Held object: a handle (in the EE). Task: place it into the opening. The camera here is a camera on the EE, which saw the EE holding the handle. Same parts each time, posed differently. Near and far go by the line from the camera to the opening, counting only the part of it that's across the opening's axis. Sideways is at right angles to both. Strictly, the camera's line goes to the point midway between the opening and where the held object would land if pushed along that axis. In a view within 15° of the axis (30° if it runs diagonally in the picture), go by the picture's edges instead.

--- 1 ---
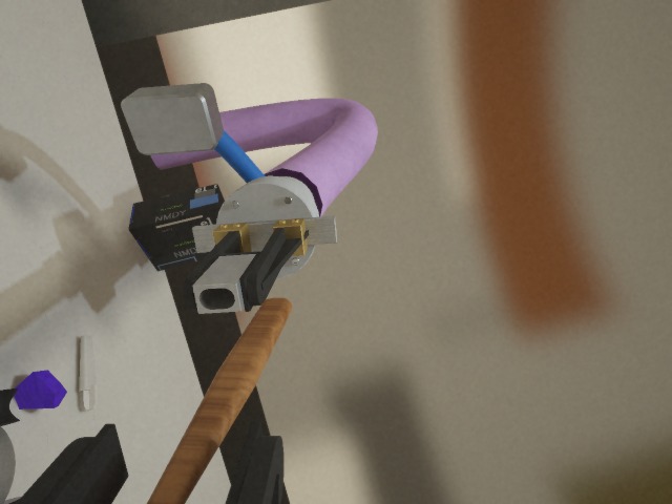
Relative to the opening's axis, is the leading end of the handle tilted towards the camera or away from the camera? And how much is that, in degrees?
3° towards
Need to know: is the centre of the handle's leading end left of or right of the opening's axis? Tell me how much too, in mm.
22.5 mm right
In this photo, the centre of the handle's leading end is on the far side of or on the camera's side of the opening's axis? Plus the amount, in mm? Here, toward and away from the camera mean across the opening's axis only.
13.0 mm to the camera's side
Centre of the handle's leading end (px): [279, 302]
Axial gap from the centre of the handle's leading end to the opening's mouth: 2.4 mm

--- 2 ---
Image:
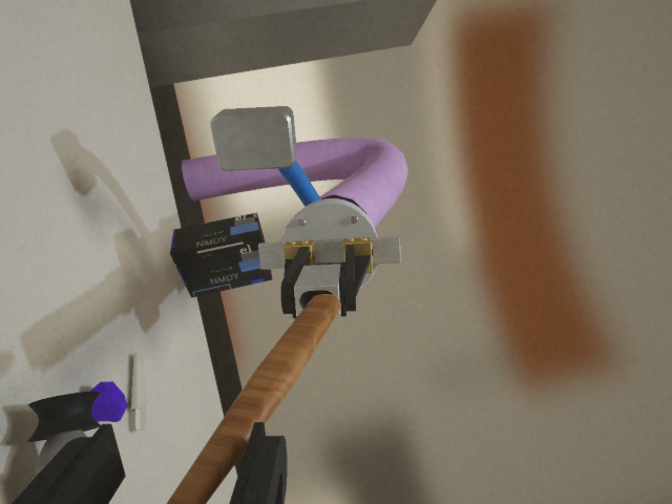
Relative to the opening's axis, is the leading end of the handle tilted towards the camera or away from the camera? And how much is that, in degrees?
12° towards
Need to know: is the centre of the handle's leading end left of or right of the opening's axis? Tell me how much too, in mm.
4.6 mm right
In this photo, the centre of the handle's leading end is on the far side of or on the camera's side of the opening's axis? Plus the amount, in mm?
4.5 mm to the camera's side
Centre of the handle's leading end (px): [329, 298]
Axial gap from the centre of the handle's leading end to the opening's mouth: 6.8 mm

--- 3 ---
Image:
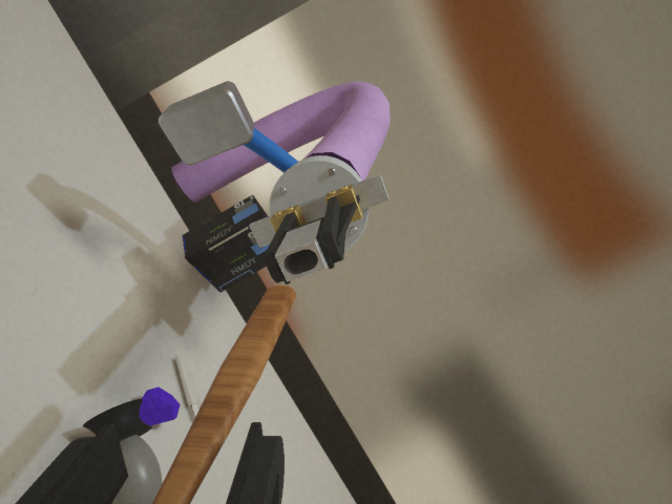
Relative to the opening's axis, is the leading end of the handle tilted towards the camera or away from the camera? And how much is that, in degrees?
6° towards
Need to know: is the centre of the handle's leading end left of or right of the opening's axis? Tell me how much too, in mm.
2.8 mm left
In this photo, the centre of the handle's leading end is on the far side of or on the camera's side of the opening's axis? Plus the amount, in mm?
8.8 mm to the far side
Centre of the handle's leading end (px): [283, 289]
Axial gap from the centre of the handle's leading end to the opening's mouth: 11.8 mm

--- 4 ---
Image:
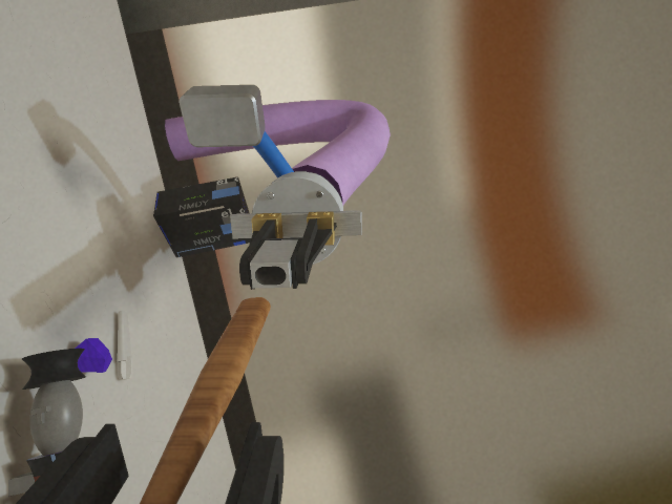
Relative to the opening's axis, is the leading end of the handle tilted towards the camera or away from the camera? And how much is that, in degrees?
0°
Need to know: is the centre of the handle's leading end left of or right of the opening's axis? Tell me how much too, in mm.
0.0 mm
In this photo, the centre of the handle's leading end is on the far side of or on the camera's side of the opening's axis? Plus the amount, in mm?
0.0 mm
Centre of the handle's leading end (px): [257, 301]
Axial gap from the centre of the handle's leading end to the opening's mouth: 27.6 mm

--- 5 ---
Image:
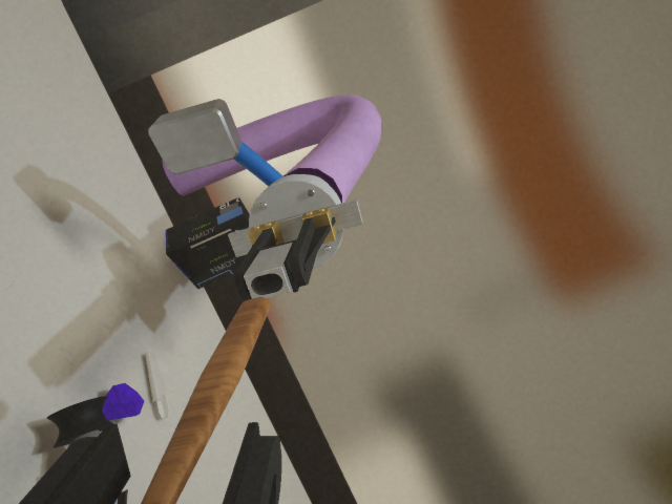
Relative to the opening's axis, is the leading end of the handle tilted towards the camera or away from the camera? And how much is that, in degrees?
0°
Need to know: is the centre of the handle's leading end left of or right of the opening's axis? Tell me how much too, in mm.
0.3 mm left
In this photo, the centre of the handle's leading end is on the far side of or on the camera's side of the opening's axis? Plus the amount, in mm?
0.6 mm to the camera's side
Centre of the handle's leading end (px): [257, 302]
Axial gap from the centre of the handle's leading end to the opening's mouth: 19.4 mm

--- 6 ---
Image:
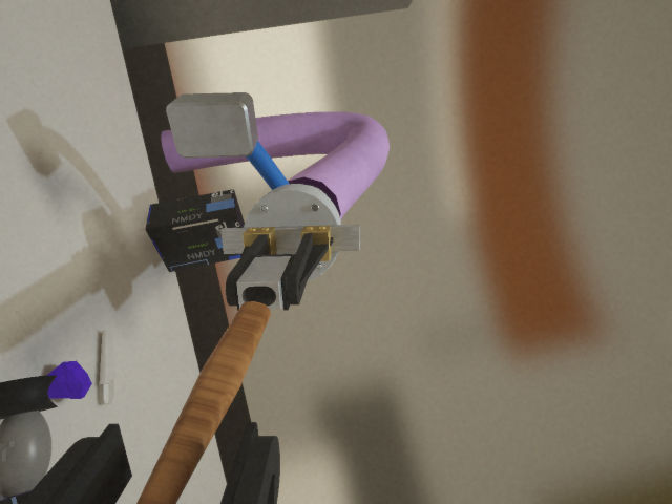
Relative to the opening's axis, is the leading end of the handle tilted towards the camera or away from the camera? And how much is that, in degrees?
0°
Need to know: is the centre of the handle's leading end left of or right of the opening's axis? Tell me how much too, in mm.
1.6 mm right
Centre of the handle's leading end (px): [257, 307]
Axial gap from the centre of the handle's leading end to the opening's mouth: 10.3 mm

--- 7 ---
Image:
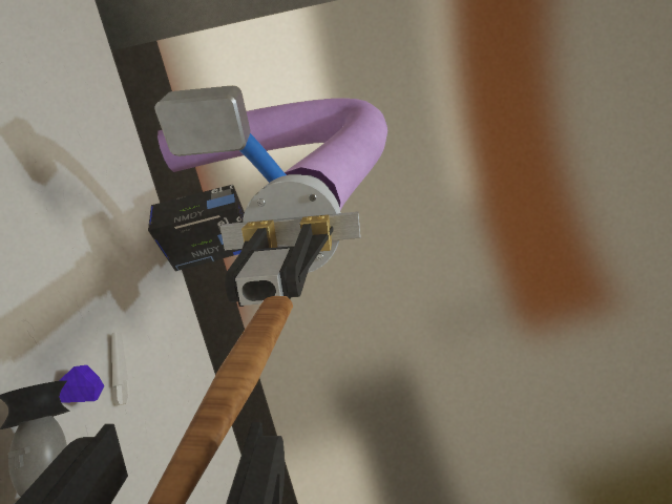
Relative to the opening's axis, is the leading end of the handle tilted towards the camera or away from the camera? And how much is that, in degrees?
3° towards
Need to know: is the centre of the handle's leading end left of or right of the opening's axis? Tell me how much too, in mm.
9.6 mm right
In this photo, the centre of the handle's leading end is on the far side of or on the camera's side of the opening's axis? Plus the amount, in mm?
5.5 mm to the camera's side
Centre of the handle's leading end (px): [280, 300]
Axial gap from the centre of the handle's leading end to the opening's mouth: 11.0 mm

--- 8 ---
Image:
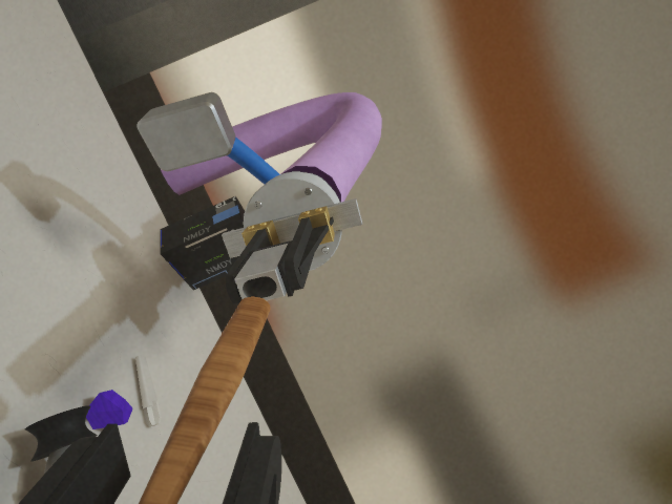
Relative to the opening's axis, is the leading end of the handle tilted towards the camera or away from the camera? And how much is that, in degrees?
0°
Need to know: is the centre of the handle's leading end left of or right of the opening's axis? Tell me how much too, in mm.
1.7 mm right
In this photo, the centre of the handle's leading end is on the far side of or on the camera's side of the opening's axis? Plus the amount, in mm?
1.5 mm to the far side
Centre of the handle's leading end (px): [257, 301]
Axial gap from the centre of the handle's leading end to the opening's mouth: 8.7 mm
